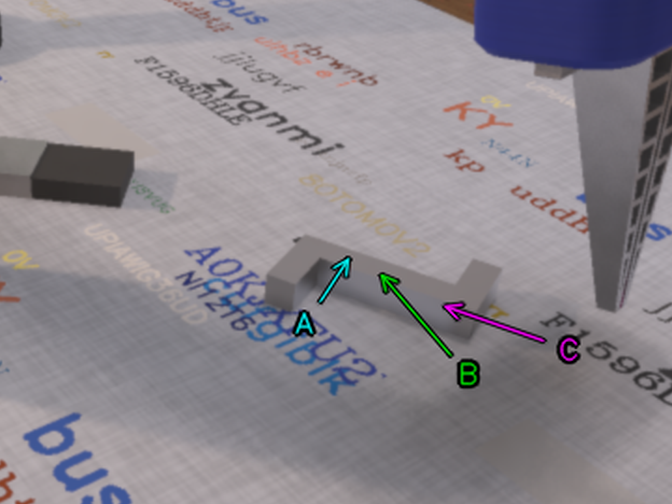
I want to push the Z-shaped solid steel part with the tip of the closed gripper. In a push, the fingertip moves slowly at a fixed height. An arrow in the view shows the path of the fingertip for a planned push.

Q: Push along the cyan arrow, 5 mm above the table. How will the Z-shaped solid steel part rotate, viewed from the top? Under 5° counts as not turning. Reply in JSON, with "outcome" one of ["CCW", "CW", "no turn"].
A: {"outcome": "CW"}
